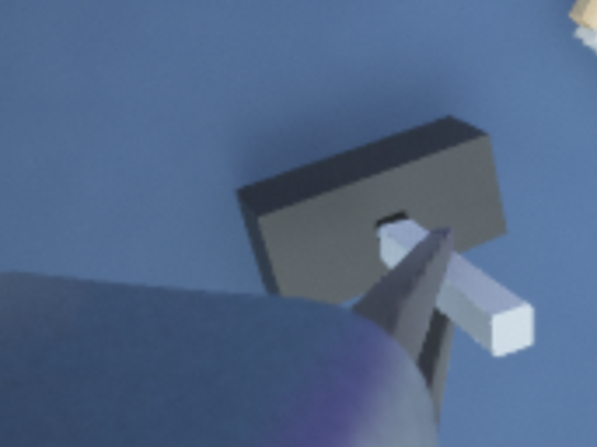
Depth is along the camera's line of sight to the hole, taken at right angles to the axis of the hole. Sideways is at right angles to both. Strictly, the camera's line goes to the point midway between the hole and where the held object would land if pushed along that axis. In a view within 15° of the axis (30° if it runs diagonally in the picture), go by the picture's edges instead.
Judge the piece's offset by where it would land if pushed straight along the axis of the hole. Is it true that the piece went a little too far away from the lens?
No

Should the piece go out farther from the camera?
Yes

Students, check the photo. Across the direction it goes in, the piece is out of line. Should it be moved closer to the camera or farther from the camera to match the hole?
Farther
